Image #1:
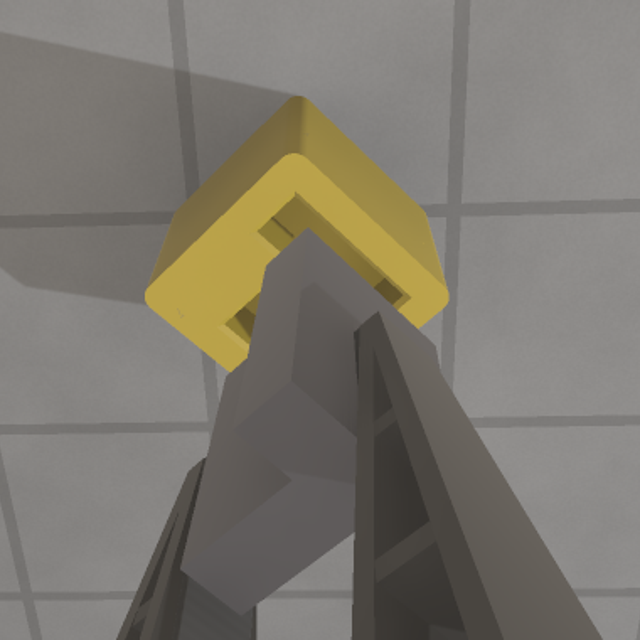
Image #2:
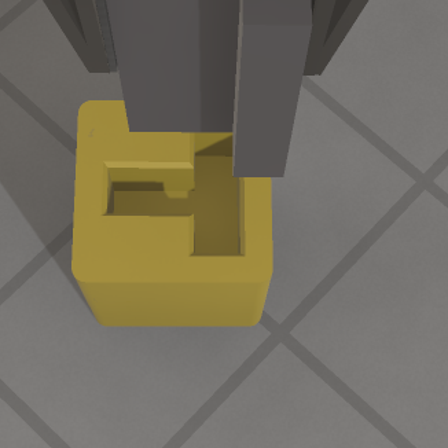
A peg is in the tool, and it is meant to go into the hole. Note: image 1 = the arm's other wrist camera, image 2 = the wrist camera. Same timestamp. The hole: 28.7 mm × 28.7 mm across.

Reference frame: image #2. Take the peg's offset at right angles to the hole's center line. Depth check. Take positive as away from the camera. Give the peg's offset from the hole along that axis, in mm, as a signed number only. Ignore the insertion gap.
+2.9
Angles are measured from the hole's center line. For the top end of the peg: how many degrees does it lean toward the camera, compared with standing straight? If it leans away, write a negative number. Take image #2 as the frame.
-3°
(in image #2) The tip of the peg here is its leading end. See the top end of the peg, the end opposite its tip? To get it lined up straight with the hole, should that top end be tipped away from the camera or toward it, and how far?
Toward the camera, 3 degrees.
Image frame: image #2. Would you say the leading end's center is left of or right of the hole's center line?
right
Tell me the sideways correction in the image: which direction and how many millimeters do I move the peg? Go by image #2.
Left, 7.2 mm
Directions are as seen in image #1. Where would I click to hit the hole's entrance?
(295, 297)
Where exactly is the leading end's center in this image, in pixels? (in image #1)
(308, 343)
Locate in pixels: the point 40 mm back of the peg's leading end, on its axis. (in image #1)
(294, 520)
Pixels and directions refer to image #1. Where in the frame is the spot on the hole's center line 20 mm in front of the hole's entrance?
(293, 355)
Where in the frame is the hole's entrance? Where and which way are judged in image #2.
(173, 188)
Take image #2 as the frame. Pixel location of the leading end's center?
(206, 108)
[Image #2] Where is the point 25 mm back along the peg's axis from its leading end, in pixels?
(205, 18)
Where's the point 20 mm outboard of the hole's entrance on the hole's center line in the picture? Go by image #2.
(169, 145)
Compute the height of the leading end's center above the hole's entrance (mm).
27.9 mm
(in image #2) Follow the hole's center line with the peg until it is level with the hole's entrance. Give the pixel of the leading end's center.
(205, 175)
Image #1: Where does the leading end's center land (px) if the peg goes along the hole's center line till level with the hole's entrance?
(309, 263)
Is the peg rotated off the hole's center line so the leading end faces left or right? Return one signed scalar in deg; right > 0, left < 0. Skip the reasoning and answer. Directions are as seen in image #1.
2
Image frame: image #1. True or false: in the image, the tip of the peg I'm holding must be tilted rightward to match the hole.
False
